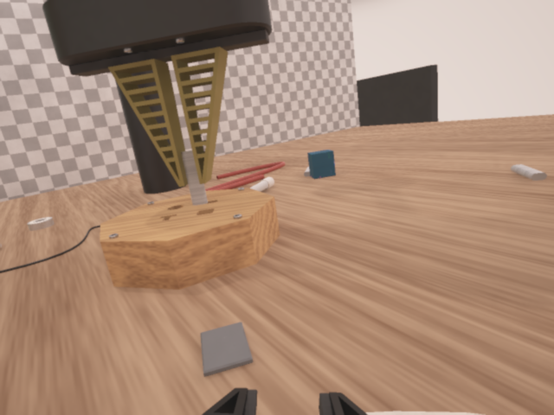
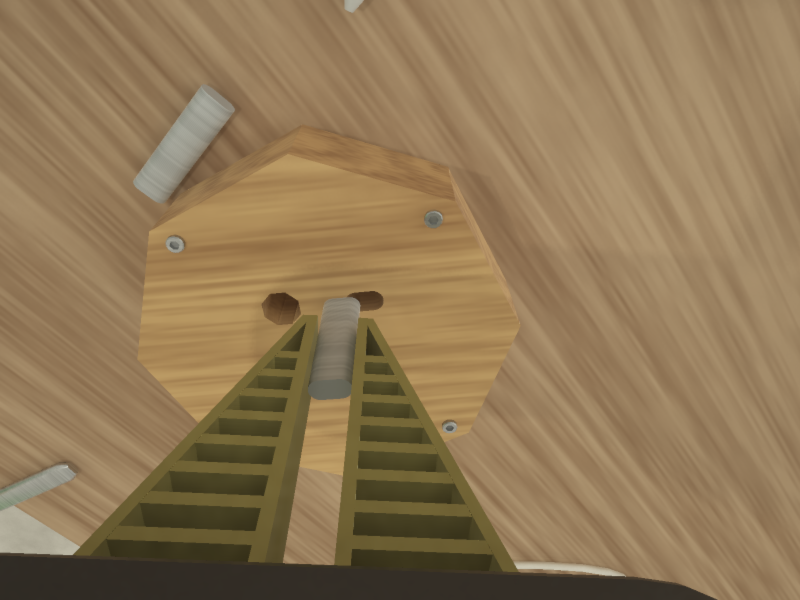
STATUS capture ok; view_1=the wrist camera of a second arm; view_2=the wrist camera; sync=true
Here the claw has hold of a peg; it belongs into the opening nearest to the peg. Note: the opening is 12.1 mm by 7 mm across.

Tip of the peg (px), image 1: [200, 203]
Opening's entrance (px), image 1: [209, 202]
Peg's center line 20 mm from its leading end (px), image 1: [194, 177]
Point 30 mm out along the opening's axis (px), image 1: [201, 162]
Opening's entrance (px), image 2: [364, 301]
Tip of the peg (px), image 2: [341, 306]
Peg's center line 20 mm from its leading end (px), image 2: [336, 344]
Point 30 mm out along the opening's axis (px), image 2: [359, 360]
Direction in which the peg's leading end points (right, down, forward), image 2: [-0.01, -0.52, 0.85]
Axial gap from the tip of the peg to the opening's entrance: 0.2 mm
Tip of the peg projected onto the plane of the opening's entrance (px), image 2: [341, 306]
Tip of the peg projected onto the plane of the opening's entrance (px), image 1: [200, 203]
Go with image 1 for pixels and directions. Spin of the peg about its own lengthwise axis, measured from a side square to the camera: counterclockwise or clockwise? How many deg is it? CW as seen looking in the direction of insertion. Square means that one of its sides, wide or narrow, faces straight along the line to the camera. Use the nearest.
Hard to tell from this view: somewhere between 29° clockwise and 1° counterclockwise. A closer look or another angle would help.
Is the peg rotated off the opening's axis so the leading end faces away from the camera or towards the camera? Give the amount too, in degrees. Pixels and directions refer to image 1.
0°
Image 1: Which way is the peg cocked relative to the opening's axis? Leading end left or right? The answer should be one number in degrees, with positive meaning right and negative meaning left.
0
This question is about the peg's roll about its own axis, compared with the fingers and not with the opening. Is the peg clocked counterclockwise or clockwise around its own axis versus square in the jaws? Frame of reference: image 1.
Counterclockwise
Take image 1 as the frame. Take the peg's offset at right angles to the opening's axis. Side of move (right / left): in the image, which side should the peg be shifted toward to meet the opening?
Right
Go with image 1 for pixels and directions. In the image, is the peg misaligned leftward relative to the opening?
Yes
